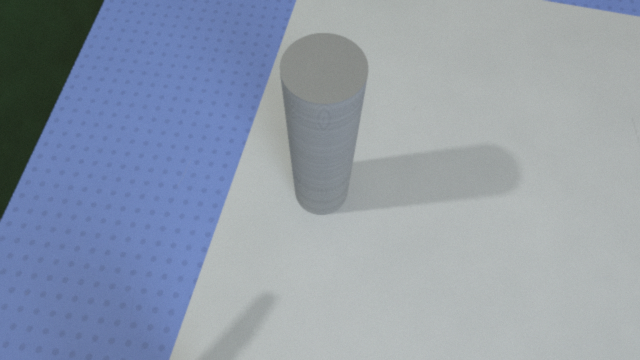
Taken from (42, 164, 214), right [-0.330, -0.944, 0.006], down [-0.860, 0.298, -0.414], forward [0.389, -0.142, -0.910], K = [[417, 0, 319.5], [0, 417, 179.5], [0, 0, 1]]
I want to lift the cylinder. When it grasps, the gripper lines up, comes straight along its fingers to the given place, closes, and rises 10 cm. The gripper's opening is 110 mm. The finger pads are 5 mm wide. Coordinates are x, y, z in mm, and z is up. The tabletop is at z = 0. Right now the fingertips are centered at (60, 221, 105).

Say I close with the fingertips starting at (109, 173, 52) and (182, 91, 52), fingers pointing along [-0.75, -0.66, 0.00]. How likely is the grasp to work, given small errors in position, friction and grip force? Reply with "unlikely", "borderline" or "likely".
unlikely
